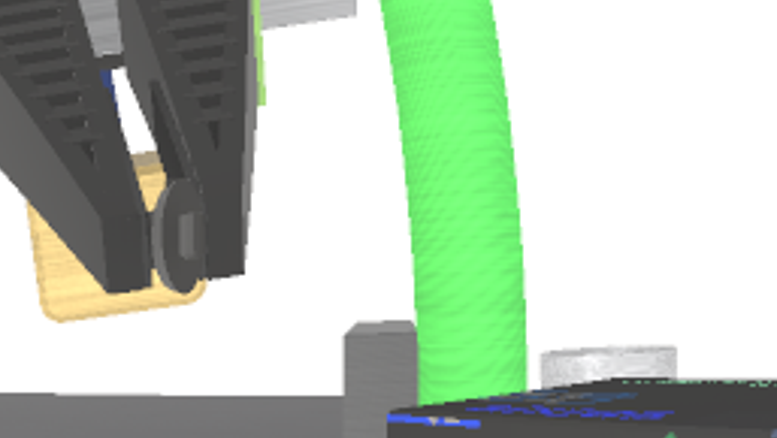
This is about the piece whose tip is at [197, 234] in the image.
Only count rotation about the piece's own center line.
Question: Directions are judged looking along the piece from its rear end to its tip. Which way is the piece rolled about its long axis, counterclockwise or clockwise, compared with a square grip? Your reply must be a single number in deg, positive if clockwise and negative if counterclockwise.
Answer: -7
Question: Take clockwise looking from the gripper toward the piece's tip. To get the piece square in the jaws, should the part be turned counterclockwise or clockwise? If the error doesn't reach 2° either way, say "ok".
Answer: clockwise
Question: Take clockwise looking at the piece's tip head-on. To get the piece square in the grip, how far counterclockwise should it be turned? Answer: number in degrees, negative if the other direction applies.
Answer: +7
